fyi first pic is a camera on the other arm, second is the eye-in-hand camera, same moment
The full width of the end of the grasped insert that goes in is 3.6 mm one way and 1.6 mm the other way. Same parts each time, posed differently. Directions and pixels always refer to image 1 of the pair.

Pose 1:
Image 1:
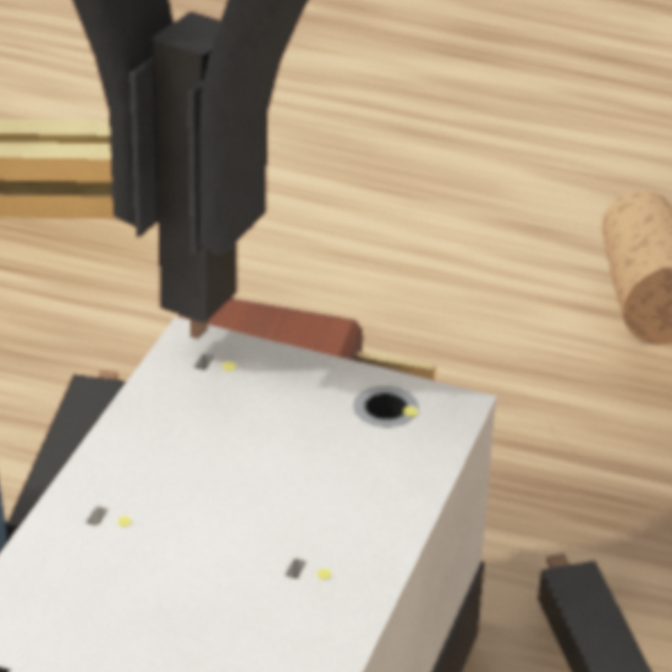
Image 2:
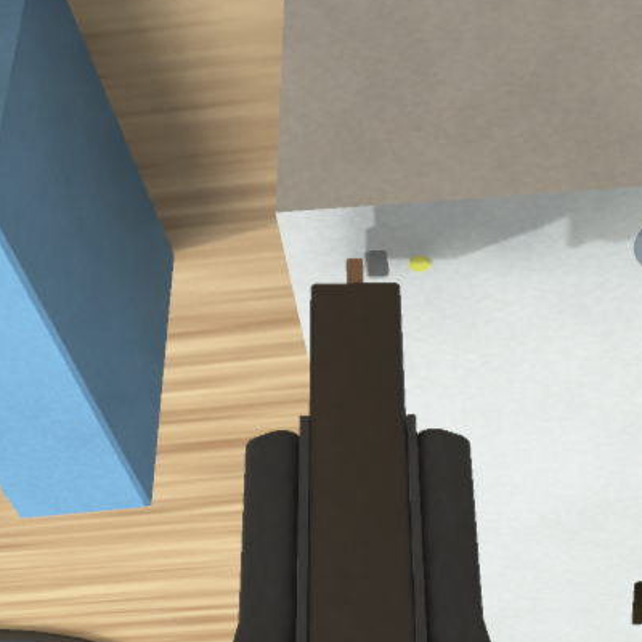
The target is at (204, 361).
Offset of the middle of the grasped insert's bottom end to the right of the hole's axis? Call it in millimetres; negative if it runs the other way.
-0.5
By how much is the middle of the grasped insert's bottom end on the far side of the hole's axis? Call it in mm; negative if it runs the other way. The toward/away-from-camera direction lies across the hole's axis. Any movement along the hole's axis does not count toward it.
3.4
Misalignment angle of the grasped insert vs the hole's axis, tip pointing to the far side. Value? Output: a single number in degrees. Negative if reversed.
-2
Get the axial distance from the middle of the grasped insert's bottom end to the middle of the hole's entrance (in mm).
2.8

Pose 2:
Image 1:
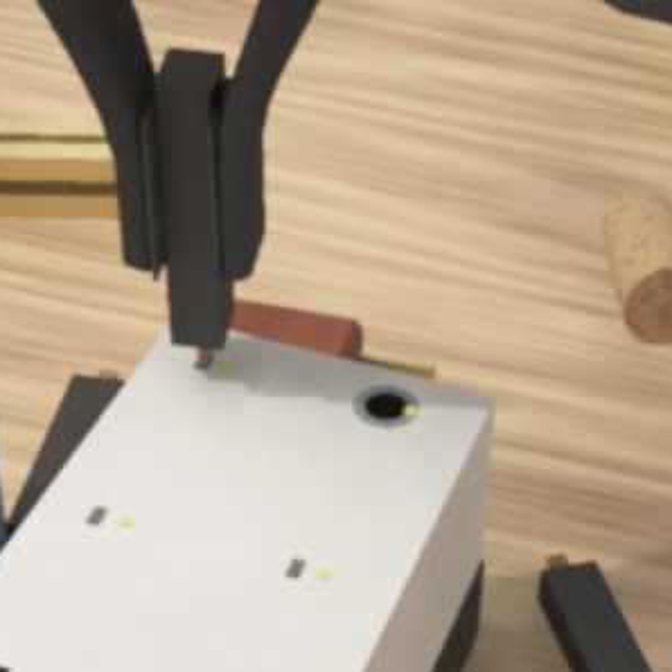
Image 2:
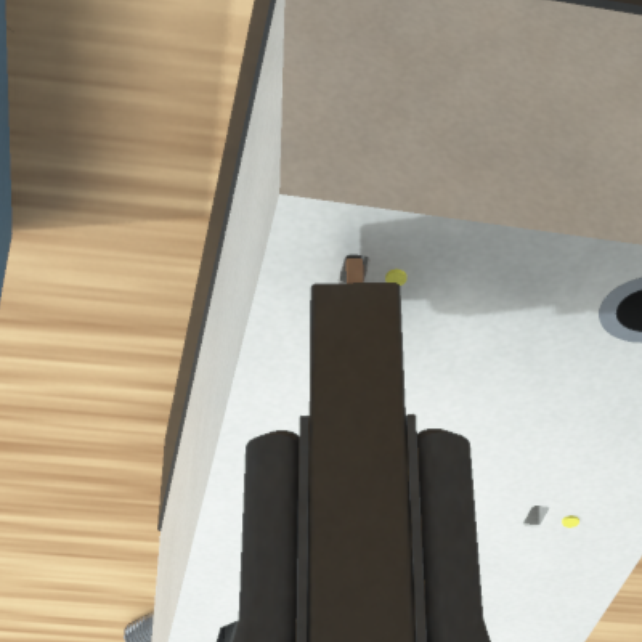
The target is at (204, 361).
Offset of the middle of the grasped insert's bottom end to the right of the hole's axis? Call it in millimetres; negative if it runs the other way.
0.1
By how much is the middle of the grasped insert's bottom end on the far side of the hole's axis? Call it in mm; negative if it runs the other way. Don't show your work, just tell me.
0.2
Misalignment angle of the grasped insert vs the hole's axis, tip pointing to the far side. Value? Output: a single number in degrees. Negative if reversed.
0
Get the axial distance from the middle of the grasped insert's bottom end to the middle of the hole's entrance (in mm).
0.2

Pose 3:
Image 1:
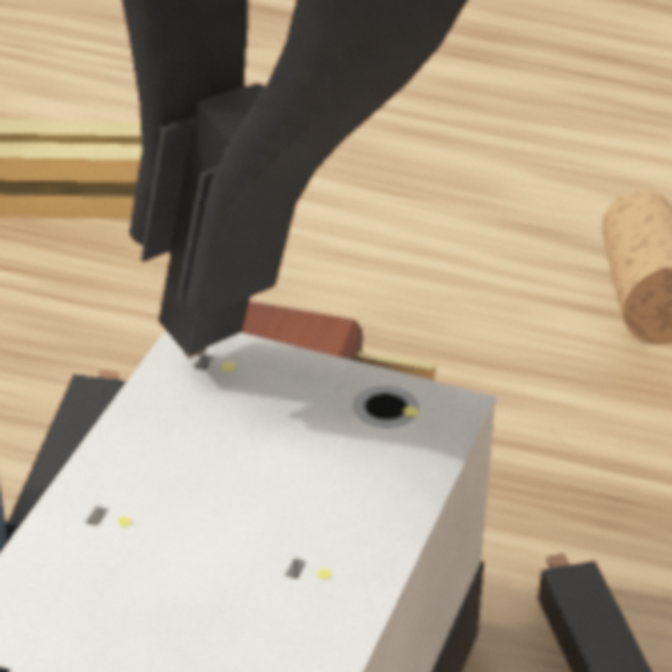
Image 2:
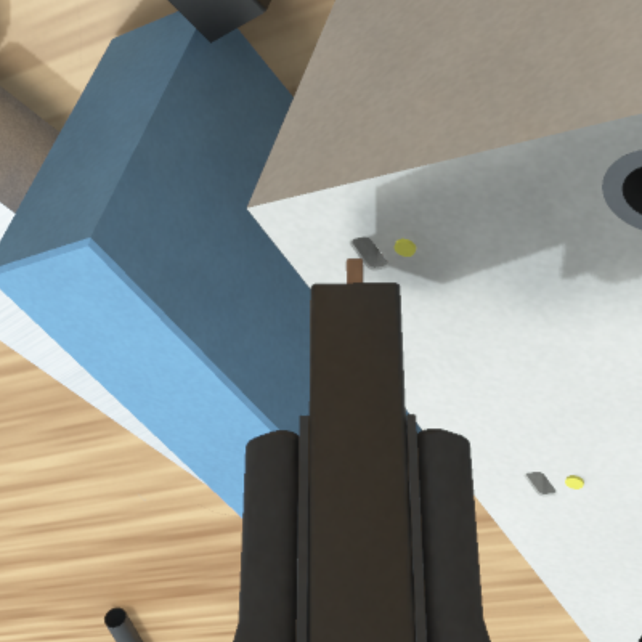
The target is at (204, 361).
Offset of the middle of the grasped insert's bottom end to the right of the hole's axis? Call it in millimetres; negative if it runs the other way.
-1.4
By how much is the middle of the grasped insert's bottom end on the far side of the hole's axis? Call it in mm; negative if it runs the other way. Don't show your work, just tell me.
0.3
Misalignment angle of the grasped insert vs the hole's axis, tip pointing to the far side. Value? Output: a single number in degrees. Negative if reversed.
12
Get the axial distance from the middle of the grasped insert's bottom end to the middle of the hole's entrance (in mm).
1.5

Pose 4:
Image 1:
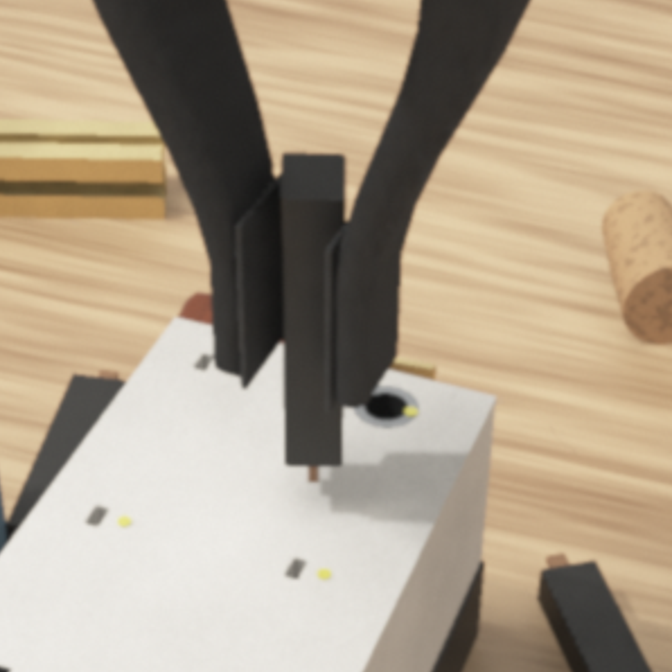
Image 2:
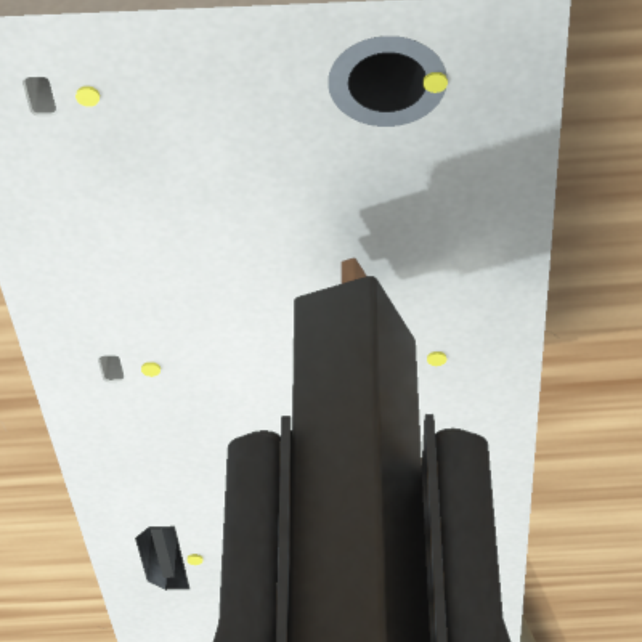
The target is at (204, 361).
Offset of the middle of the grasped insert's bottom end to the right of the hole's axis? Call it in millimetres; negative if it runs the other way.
15.4
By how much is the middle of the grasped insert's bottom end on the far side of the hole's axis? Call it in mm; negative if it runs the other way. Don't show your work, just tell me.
-29.2
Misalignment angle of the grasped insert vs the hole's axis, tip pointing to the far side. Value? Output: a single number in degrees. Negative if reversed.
0
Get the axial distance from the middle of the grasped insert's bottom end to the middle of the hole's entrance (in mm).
2.3

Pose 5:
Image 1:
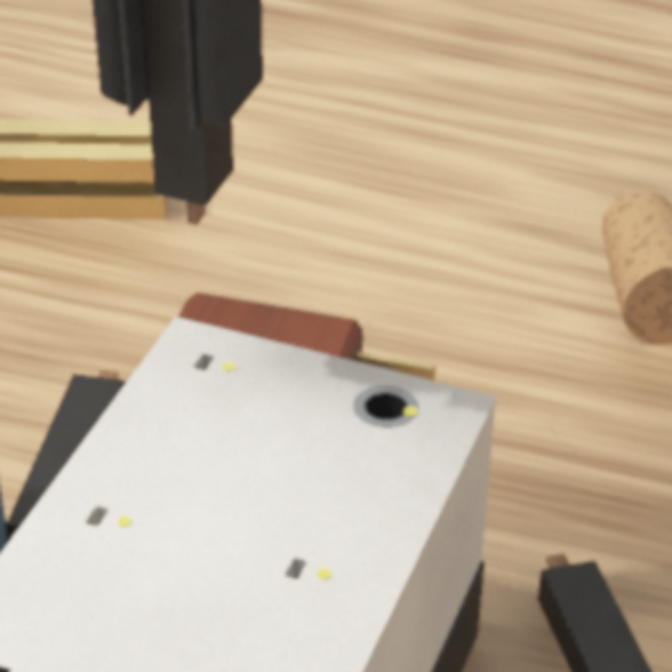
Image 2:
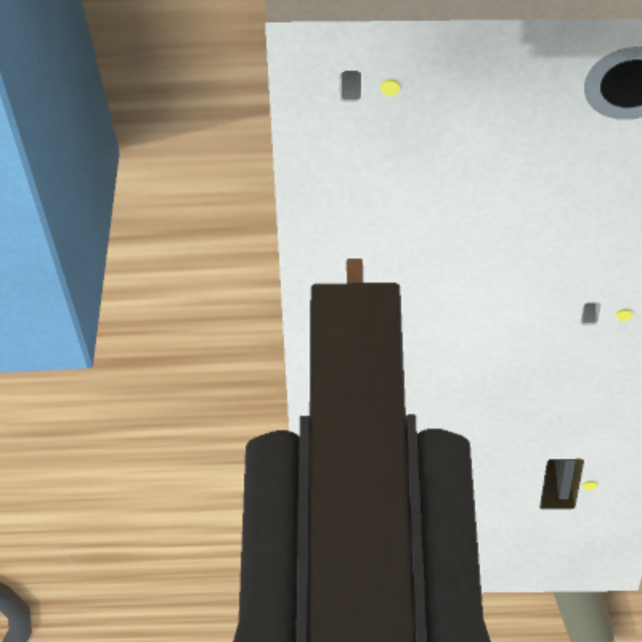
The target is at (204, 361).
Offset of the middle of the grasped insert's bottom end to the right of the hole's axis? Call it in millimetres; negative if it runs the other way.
0.0
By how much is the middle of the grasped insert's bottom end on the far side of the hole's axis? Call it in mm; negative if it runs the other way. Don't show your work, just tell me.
0.0
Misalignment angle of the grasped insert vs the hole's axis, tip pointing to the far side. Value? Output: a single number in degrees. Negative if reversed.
0
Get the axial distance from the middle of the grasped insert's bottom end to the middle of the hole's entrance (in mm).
25.6

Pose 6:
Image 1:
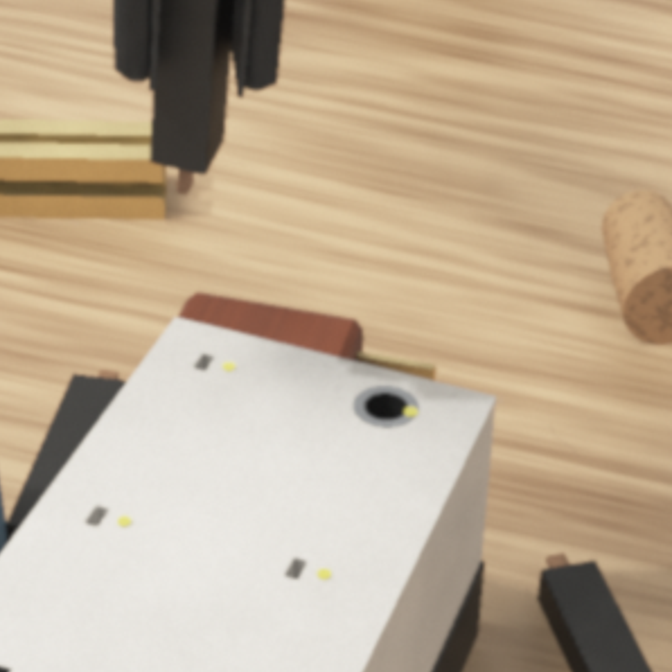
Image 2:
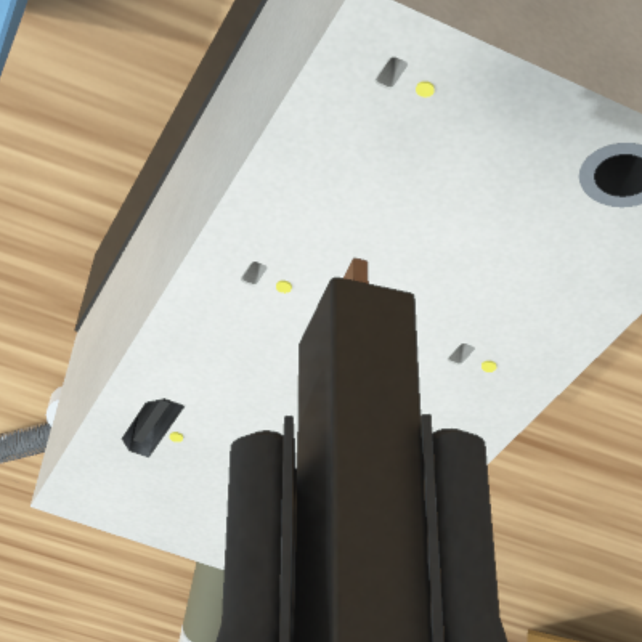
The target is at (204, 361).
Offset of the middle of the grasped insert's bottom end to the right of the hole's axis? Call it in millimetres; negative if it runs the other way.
-1.4
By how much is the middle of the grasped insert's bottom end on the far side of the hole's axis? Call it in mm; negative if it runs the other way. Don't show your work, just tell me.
1.3
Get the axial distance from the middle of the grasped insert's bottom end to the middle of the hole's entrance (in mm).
29.8
